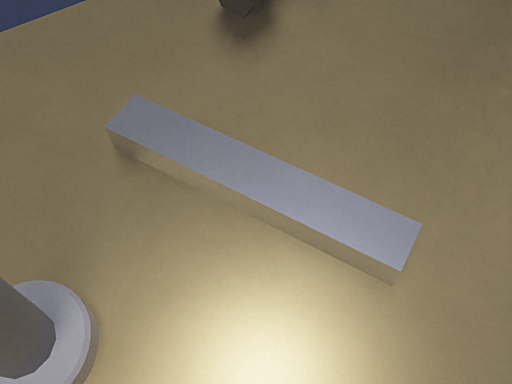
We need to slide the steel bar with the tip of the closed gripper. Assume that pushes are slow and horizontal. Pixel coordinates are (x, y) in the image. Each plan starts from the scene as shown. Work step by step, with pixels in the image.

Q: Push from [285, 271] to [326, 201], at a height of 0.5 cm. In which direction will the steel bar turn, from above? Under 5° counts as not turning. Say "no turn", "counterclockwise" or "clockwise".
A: Center of mass: [252, 181]
Looking along the push, its line passes 5.8 cm right of the center of mass.
Pushing on the right turns it counterclockwise.
Answer: counterclockwise

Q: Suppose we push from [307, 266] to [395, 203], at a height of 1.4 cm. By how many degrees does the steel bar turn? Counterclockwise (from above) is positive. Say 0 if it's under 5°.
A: Center of mass: [252, 181]
Looking along the push, its line passes 8.3 cm right of the center of mass.
Pushing on the right turns it counterclockwise.
Answer: 23

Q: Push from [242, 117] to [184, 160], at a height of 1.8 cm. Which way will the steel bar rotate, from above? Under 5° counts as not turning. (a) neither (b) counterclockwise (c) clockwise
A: Center of mass: [252, 181]
Looking along the push, its line passes 5.3 cm right of the center of mass.
Pushing on the right turns it counterclockwise.
Answer: b
